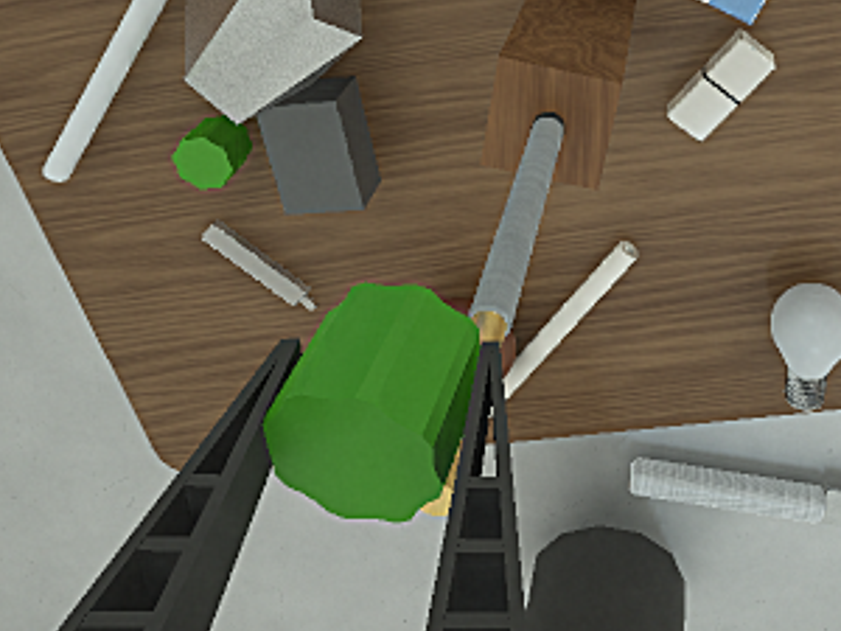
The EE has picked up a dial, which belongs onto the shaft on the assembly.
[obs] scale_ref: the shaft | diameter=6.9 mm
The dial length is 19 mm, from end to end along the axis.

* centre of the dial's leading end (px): [407, 343]
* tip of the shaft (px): [435, 499]
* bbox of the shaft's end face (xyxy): [413, 483, 457, 515]
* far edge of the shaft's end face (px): [429, 514]
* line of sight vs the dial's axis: 50°
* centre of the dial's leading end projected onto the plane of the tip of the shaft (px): [411, 335]
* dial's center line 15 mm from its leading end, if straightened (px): [374, 423]

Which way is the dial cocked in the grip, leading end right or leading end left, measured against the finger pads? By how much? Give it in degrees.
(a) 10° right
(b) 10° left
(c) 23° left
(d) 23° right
a

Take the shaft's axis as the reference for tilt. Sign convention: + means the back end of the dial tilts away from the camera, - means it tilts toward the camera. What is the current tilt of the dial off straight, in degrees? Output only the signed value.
+8

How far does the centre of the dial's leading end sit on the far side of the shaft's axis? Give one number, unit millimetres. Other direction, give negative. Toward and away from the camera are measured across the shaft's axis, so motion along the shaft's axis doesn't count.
-28.9

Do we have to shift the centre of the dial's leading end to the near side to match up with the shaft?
no

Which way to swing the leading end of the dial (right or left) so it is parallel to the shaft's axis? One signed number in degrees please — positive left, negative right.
3

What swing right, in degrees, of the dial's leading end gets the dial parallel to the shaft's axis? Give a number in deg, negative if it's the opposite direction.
-3
